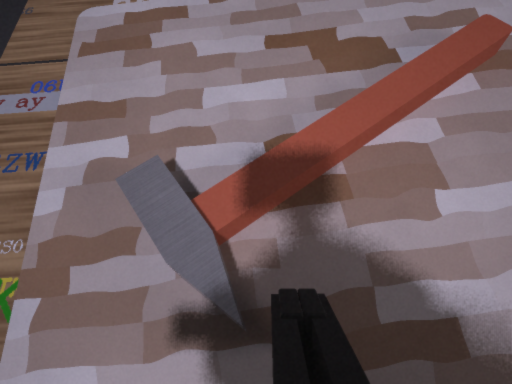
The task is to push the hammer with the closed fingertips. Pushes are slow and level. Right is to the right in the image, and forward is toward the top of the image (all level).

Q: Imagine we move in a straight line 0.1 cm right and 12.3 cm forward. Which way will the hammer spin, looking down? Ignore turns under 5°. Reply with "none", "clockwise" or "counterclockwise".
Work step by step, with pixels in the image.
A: The push goes from (297, 322) to (285, 83).
In the image, it goes mostly up.
The center of mass is at (211, 211).
The push's line passes right of the center of mass.
Pushing up, right of the center of mass, turns it counterclockwise.
Answer: counterclockwise

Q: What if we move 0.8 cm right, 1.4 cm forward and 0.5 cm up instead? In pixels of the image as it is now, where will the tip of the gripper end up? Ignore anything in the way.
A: (316, 281)

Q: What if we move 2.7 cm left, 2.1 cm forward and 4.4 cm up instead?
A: (208, 226)

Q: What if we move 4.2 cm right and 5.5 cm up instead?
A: (506, 290)
